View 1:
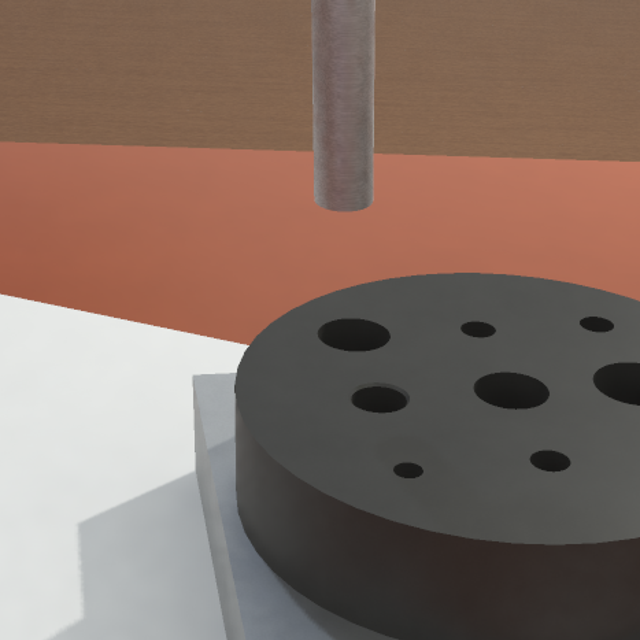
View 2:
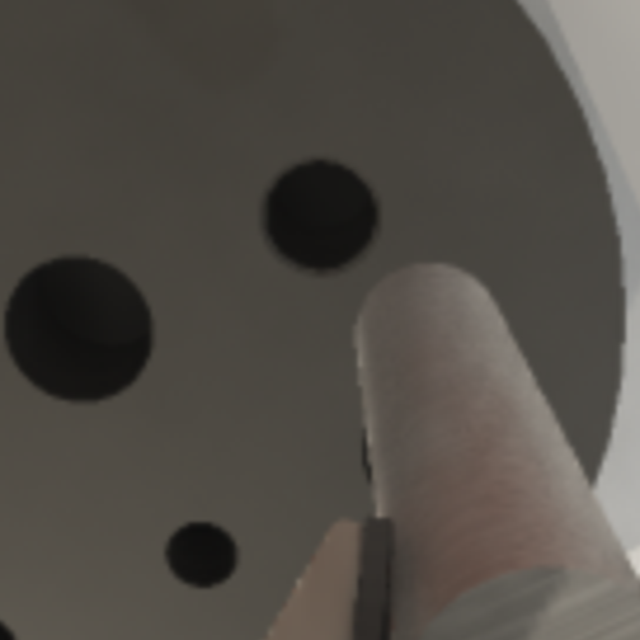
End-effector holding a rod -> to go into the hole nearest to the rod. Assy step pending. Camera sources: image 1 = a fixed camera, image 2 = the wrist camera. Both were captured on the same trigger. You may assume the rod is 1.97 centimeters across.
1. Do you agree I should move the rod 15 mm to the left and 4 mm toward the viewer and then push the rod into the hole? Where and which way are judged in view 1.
No. That move goes the wrong way. Move the rod 15 mm to the right and 4 mm toward the viewer. Then push it straight in.
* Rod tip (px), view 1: [343, 199]
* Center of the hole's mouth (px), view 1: [379, 397]
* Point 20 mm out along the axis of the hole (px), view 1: [381, 348]
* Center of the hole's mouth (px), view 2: [320, 216]
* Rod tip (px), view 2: [428, 334]
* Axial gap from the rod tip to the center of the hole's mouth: 73 mm
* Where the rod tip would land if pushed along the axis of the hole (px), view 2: [407, 220]
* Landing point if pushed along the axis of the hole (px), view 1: [338, 389]

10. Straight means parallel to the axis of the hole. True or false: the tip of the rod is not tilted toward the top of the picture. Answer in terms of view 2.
True

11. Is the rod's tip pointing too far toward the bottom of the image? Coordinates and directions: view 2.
Yes

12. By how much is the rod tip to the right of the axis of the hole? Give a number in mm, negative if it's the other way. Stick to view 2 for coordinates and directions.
16

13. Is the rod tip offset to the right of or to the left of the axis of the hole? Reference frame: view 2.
Right
